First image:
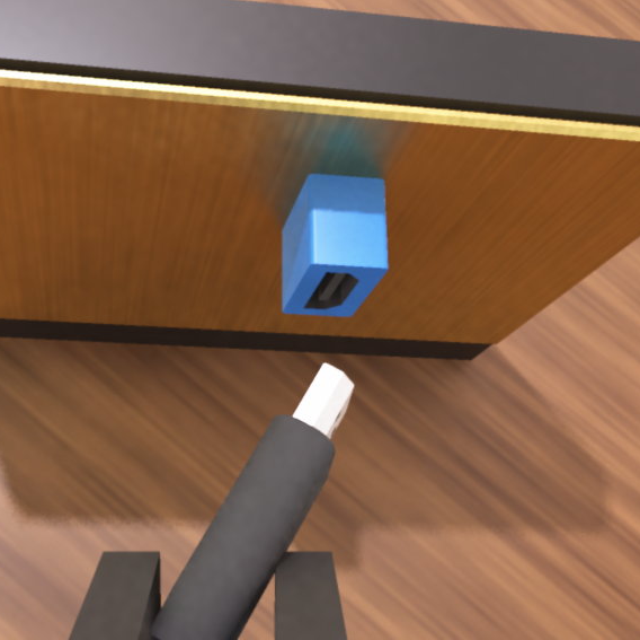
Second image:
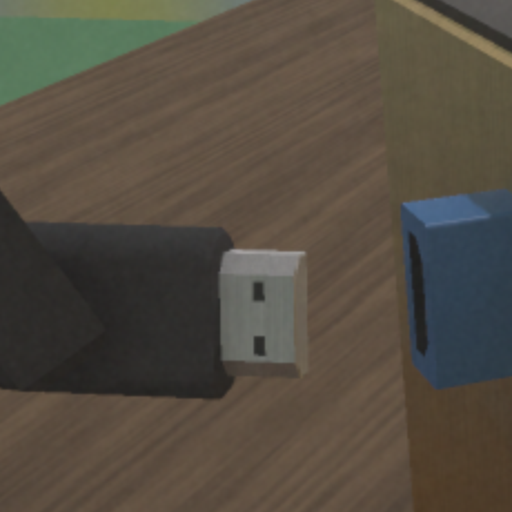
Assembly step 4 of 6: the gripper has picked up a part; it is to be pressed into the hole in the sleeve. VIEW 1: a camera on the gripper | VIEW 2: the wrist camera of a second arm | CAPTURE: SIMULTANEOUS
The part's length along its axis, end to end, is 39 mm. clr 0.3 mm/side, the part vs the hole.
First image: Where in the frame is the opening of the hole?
(332, 292)

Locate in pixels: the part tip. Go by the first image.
(335, 389)

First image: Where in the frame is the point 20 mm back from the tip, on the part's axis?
(261, 519)

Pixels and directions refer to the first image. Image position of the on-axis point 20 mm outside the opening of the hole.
(335, 436)

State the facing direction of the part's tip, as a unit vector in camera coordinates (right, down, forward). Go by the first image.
[0.50, -0.78, 0.38]

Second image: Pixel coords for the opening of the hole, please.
(418, 296)

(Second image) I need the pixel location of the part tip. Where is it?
(302, 316)

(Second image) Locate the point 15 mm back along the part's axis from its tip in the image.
(173, 311)

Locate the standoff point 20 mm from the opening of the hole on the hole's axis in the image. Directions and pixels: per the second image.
(245, 324)

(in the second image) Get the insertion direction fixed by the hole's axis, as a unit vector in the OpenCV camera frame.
[0.92, -0.16, 0.35]

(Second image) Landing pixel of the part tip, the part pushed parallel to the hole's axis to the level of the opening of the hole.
(419, 297)

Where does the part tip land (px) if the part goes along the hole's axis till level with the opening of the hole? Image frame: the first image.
(333, 292)

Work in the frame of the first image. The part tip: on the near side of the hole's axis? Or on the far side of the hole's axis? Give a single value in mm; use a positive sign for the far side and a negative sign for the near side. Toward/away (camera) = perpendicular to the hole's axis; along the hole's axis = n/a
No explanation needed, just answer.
0.1

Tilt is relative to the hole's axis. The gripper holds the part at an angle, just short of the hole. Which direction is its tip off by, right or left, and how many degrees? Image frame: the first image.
Right, 29 degrees

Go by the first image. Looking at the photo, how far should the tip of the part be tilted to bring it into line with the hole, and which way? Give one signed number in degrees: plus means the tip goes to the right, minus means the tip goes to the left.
-29°

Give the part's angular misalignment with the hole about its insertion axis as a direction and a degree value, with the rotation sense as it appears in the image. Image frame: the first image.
anticlockwise 10 deg

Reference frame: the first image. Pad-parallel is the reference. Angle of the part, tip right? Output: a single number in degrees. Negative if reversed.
30

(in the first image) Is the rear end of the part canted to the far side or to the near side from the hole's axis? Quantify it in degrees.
9° to the near side

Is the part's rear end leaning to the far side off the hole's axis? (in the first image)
no

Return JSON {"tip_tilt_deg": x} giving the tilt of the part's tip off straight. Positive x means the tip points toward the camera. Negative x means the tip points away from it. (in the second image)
{"tip_tilt_deg": 29}

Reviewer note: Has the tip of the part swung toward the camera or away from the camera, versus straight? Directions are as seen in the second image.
The tip has swung 29° toward the camera.
